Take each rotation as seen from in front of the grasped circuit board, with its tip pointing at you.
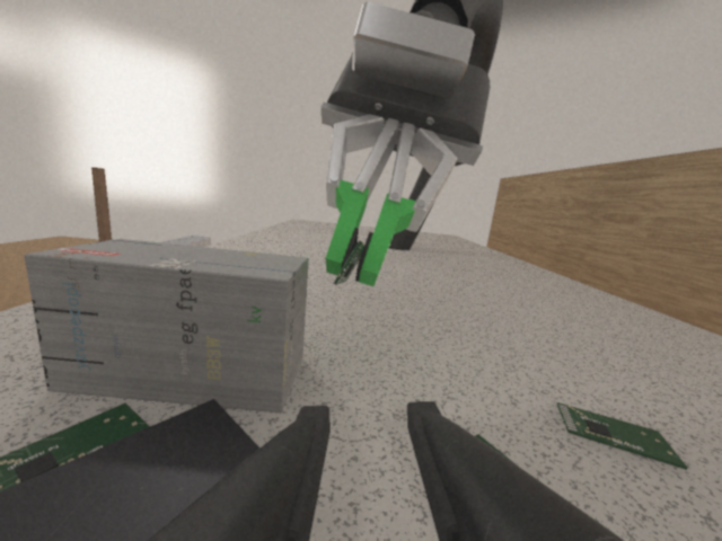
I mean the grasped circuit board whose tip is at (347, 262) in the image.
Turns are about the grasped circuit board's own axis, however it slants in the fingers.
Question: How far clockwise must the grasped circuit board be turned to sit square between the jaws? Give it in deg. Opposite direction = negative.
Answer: -15
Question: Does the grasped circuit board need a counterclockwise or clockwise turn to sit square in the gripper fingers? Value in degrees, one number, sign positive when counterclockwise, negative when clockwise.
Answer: 15
